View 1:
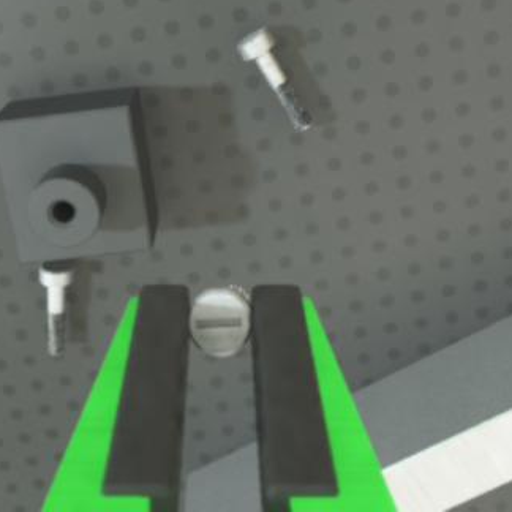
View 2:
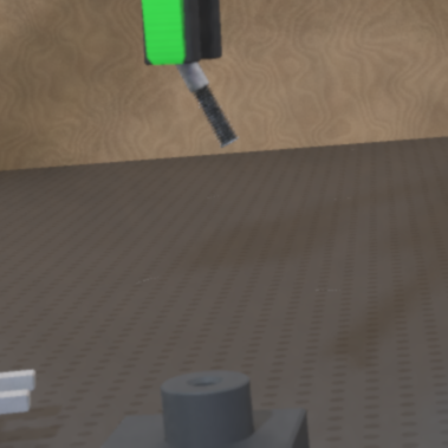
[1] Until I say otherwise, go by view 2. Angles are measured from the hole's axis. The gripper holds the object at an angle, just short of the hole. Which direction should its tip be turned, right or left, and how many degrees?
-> Left, 24 degrees
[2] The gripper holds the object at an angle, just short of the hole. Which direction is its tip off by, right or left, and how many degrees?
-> Right, 24 degrees
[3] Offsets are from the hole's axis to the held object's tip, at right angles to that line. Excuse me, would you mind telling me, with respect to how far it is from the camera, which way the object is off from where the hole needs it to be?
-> Too far from the camera
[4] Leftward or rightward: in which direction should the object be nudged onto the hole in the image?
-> Leftward
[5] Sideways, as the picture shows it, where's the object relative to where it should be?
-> Too far right
